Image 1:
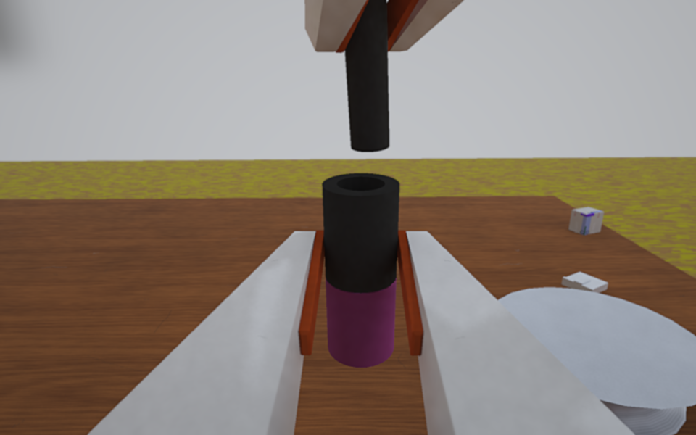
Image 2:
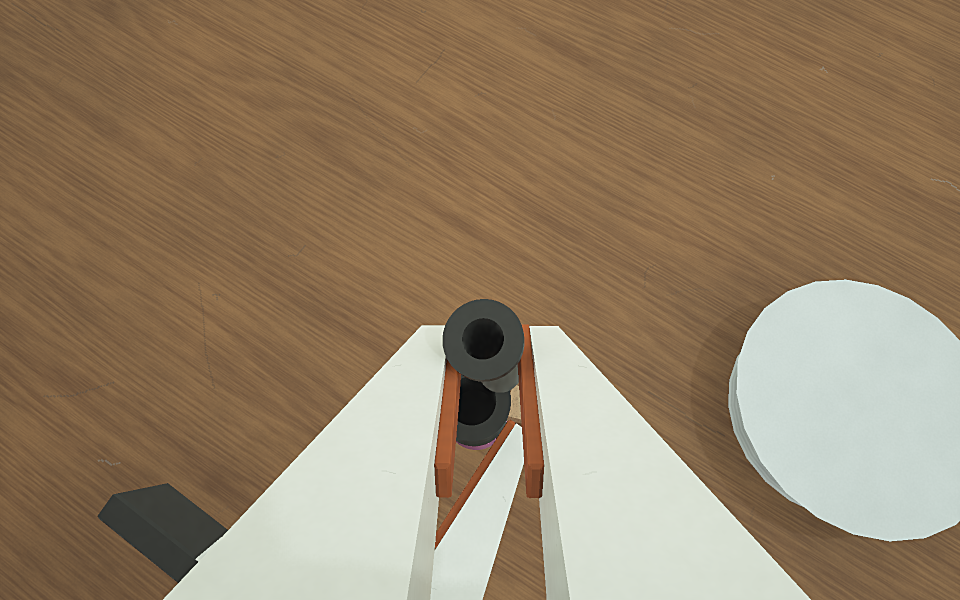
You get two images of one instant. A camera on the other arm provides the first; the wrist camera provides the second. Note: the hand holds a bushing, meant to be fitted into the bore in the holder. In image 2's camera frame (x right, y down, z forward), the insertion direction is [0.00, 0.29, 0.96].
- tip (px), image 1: [370, 146]
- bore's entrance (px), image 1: [360, 183]
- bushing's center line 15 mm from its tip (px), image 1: [366, 67]
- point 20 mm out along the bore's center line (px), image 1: [361, 73]
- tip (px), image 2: [500, 370]
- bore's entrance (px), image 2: [471, 400]
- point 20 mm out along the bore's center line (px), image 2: [467, 384]
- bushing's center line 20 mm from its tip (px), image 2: [490, 353]
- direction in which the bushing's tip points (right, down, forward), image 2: [0.09, 0.24, 0.97]
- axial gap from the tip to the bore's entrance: 5.7 mm
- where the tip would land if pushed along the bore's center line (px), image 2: [499, 376]
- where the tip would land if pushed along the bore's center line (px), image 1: [370, 173]
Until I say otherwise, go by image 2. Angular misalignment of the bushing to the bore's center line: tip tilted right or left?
right
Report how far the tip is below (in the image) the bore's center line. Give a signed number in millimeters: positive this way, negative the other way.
-4.7
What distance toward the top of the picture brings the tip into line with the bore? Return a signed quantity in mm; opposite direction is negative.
-4.7
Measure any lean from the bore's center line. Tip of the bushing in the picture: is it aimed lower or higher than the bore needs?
higher
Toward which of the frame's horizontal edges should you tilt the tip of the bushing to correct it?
Toward the bottom edge
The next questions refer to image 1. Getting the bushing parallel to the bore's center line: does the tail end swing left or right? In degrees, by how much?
3 degrees right
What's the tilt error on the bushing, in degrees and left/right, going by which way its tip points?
3° right
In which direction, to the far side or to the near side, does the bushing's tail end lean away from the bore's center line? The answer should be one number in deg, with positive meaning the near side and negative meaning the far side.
5
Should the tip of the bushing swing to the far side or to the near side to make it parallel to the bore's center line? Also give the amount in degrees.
5 degrees to the near side
